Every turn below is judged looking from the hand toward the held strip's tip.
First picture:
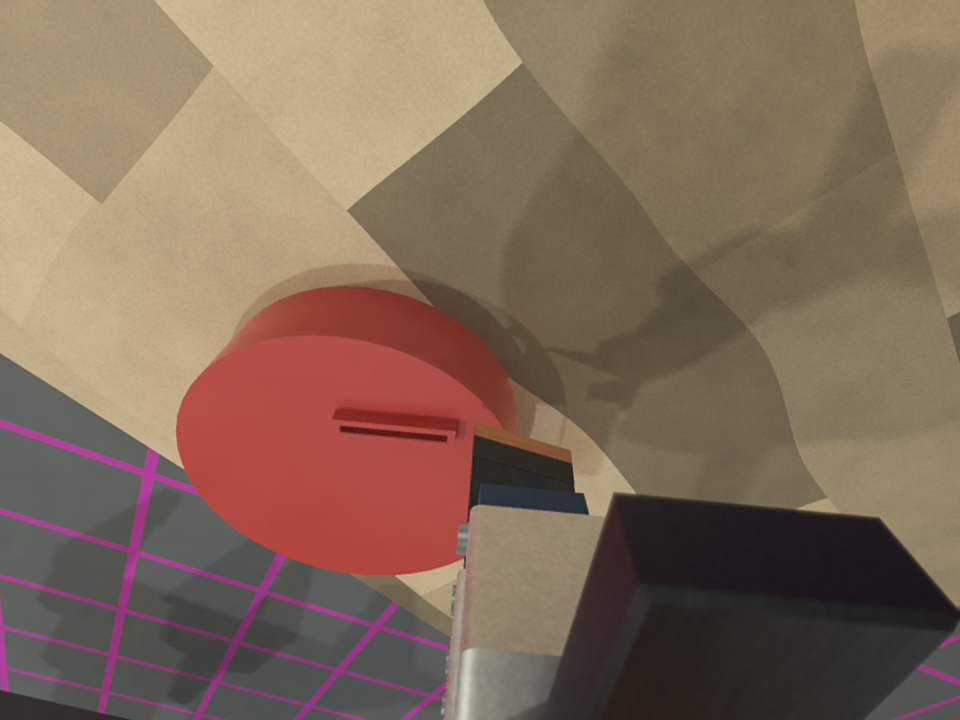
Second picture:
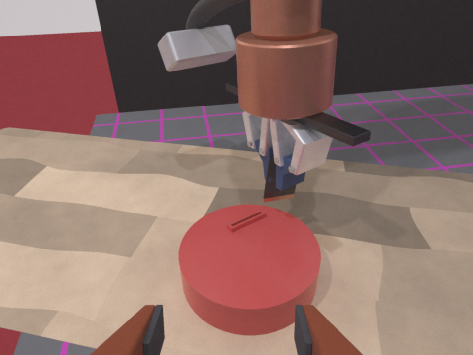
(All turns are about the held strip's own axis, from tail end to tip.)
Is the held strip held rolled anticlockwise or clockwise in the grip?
clockwise
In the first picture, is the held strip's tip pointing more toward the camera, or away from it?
away
